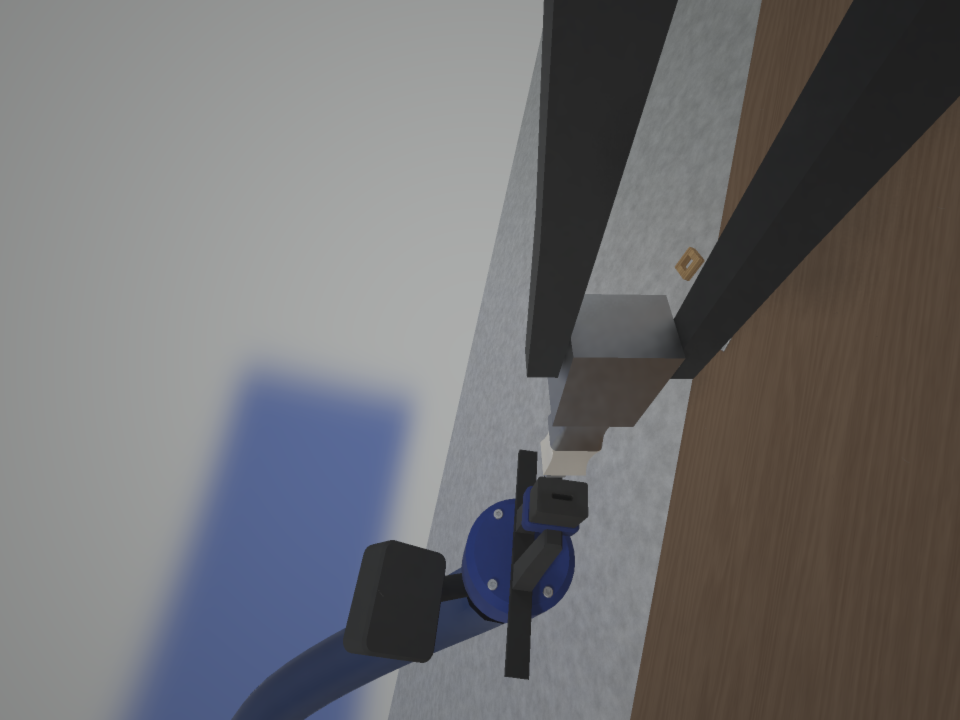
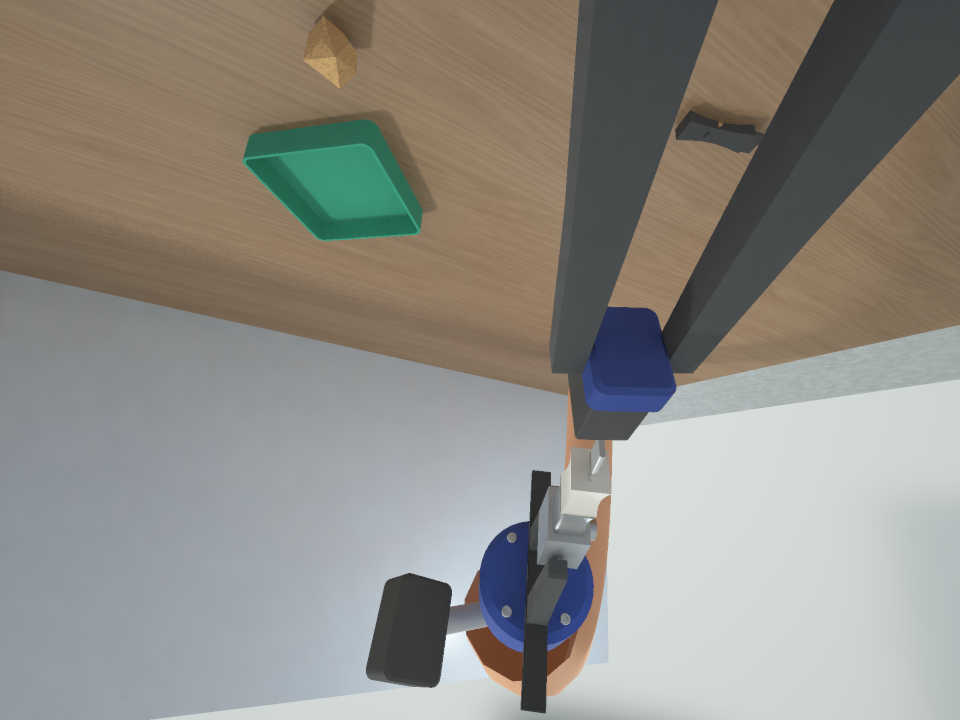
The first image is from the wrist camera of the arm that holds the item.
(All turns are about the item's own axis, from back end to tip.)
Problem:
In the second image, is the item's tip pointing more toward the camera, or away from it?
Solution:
toward
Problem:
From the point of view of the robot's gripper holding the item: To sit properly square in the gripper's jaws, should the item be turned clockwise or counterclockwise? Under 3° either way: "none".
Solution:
none
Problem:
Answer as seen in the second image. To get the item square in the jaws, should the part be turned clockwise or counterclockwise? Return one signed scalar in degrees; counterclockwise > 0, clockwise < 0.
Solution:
0
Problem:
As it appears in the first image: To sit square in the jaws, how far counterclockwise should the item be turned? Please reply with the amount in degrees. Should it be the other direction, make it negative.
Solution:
0
